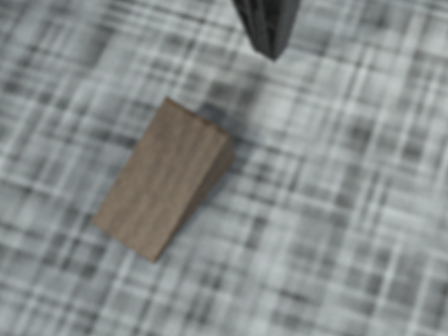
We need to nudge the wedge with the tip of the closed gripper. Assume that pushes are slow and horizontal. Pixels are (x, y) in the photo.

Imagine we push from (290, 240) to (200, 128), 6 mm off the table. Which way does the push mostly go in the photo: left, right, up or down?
up

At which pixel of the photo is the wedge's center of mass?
(172, 169)

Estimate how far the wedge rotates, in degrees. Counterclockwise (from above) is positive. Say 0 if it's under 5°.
42
